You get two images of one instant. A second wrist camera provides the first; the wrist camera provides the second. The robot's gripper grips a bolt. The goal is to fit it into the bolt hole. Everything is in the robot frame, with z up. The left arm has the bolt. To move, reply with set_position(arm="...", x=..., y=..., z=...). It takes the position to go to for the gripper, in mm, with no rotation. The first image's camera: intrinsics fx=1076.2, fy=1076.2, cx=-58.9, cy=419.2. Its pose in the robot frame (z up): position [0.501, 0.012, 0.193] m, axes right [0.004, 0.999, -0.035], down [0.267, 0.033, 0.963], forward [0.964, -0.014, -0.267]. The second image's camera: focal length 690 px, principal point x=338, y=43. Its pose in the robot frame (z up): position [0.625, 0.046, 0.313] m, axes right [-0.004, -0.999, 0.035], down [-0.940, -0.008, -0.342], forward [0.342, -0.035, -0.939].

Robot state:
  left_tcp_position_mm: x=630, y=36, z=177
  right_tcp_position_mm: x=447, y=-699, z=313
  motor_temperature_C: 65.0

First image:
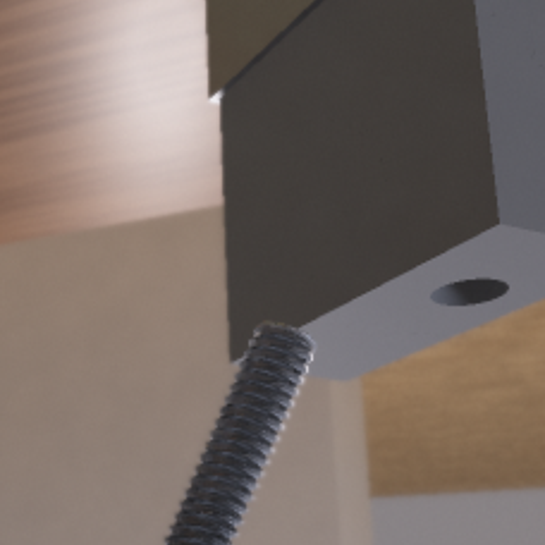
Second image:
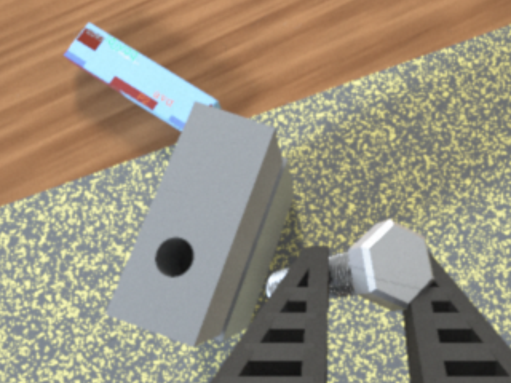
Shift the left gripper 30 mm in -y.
set_position(arm="left", x=630, y=6, z=177)

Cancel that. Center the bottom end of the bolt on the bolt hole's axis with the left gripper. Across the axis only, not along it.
set_position(arm="left", x=637, y=63, z=177)
